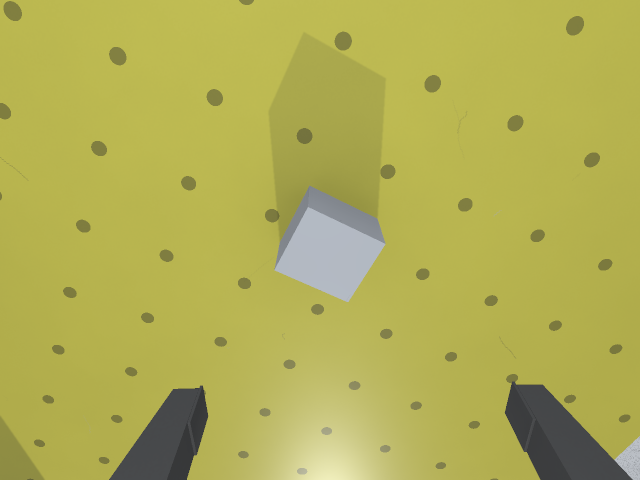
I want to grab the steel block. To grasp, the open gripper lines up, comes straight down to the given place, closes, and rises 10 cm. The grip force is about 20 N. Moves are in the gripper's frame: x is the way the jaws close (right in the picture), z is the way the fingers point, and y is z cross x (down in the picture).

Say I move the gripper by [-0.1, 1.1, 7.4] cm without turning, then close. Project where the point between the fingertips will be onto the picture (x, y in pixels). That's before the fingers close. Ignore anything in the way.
[342, 298]

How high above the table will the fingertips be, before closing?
0.3 cm

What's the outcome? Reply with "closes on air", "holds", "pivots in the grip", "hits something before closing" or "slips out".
closes on air
